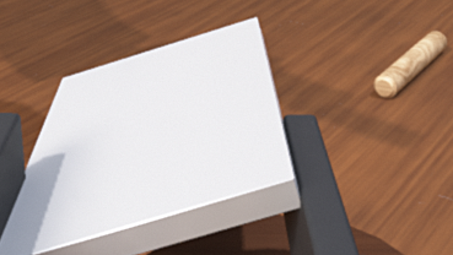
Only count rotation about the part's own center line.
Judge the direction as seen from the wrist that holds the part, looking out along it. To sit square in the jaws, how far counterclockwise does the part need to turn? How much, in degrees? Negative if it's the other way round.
-19
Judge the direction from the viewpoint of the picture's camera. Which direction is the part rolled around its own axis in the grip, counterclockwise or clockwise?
counterclockwise
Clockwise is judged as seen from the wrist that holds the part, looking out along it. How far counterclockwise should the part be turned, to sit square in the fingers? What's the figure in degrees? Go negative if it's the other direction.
-19
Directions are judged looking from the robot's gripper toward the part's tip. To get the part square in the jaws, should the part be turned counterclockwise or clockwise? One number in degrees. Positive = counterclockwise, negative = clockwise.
-19
